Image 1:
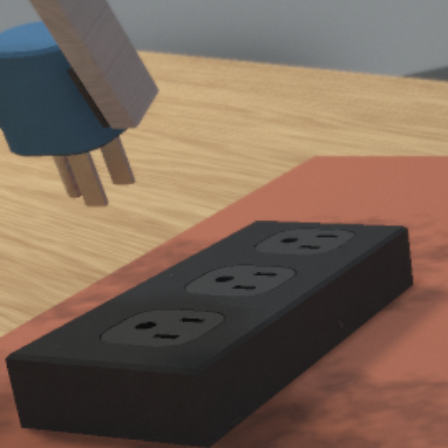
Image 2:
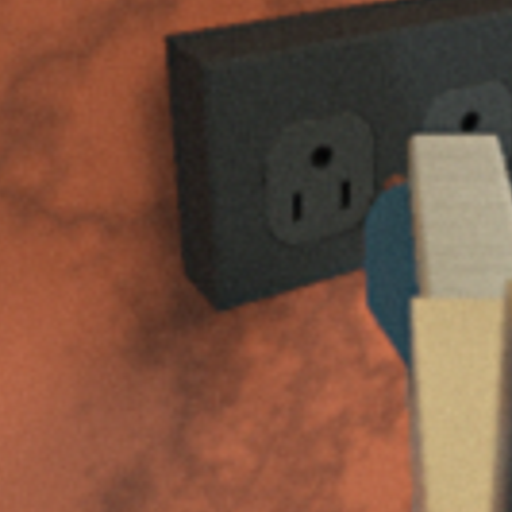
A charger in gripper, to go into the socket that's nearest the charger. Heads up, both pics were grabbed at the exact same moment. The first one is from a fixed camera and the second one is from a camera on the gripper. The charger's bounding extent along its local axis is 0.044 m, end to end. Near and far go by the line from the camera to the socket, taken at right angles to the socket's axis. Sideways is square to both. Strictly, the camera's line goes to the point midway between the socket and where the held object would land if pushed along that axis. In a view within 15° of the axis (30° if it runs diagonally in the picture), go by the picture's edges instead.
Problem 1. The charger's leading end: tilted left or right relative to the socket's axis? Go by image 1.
Right
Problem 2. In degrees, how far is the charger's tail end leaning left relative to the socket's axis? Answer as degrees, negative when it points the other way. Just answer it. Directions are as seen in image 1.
9
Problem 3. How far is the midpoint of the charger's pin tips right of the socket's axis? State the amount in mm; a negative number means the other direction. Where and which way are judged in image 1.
-11
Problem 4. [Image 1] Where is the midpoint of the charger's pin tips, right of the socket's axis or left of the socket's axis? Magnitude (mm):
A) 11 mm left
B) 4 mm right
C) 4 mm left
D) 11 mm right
A
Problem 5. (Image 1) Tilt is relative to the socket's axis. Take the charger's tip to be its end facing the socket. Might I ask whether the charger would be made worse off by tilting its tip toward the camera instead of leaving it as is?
No
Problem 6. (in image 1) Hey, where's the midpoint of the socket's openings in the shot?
[163, 327]
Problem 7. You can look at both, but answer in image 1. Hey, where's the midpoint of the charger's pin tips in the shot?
[95, 194]
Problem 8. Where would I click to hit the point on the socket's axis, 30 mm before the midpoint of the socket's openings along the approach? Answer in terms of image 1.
[144, 222]
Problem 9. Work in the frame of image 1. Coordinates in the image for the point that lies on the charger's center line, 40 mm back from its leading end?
[40, 49]
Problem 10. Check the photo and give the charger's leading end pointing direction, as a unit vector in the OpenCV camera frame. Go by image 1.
[0.16, 0.83, 0.54]
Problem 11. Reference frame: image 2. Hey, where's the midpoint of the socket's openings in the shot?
[321, 180]
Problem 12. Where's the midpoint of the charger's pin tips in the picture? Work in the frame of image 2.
[395, 213]
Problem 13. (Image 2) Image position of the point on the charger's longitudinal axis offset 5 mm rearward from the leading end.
[404, 224]
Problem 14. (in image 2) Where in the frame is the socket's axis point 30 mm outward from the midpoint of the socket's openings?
[391, 236]
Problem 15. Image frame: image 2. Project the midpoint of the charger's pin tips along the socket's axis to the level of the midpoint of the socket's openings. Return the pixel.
[303, 142]
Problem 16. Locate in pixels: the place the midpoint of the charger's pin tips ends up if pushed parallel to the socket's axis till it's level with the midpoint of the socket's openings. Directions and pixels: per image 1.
[122, 330]
